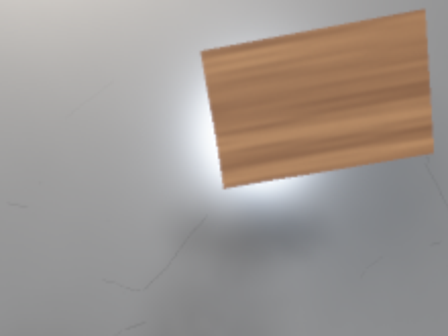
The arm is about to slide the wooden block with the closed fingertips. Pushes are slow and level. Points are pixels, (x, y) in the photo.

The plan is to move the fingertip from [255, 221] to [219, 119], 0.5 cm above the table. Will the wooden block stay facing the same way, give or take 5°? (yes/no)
no
